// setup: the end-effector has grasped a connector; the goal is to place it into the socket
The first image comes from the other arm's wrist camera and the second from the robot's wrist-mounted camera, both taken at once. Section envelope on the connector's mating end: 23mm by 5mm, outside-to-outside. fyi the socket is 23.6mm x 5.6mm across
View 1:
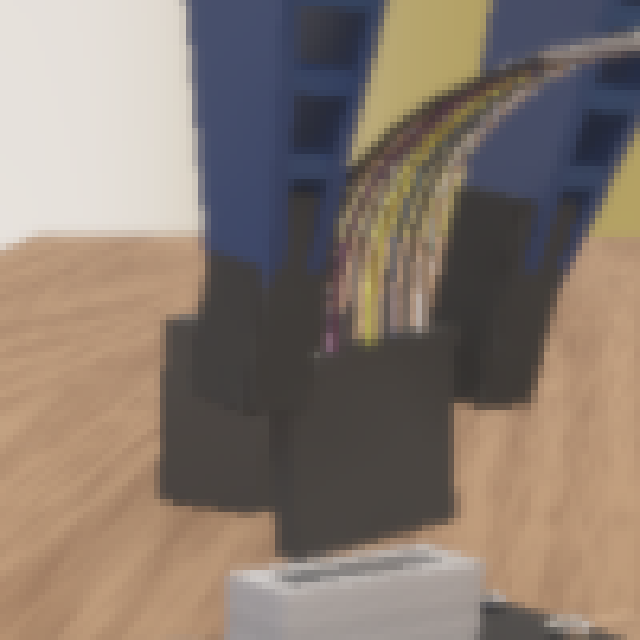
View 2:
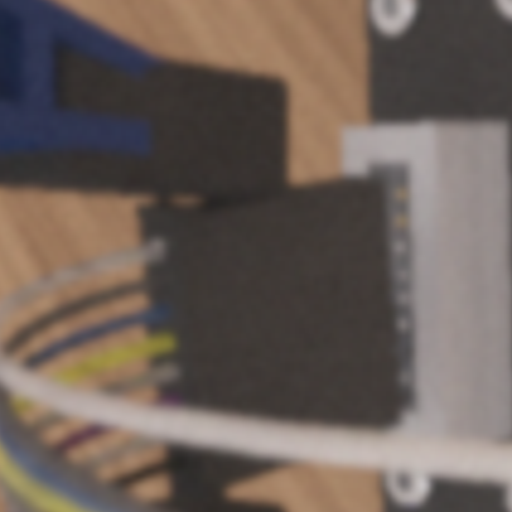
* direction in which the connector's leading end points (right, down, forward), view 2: [0.69, -0.19, 0.70]
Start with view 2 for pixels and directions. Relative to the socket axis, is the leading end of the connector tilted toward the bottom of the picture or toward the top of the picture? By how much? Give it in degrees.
up, 6 deg
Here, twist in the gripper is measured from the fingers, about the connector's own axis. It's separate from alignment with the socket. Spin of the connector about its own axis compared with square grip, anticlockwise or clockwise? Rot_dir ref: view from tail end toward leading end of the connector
clockwise
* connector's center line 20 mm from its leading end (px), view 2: [201, 348]
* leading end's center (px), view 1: [366, 539]
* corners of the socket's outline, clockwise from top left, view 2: [366, 162], [409, 160], [417, 414], [374, 408]
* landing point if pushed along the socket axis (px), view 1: [363, 572]
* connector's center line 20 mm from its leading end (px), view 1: [360, 370]
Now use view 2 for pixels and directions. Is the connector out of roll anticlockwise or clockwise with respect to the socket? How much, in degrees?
clockwise, 3 deg
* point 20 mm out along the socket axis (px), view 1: [371, 399]
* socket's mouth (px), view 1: [357, 568]
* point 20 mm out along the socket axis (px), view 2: [225, 306]
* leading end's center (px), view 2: [377, 299]
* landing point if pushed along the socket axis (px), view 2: [408, 295]
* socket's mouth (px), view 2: [391, 287]
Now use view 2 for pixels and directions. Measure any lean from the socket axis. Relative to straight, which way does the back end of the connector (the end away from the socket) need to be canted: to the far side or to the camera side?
Camera side
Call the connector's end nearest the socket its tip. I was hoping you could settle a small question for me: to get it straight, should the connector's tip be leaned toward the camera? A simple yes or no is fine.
No
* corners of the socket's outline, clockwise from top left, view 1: [266, 575], [419, 552], [447, 560], [293, 585]
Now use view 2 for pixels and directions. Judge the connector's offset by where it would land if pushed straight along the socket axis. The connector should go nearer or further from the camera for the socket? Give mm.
Further, 2.0 mm.
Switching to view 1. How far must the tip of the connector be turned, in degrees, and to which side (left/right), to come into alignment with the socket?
6 degrees, left
